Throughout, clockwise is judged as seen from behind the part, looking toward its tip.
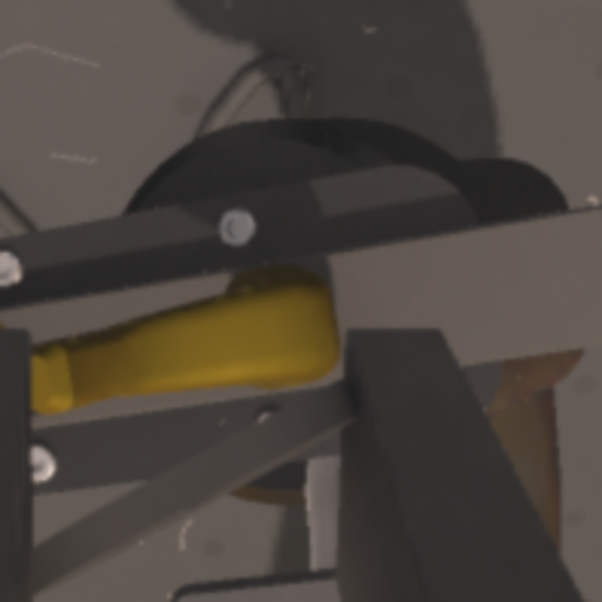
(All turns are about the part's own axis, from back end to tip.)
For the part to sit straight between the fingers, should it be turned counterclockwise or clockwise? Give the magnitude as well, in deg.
Clockwise, 28°

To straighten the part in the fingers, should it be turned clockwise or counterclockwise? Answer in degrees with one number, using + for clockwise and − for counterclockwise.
28

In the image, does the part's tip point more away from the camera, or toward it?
Away
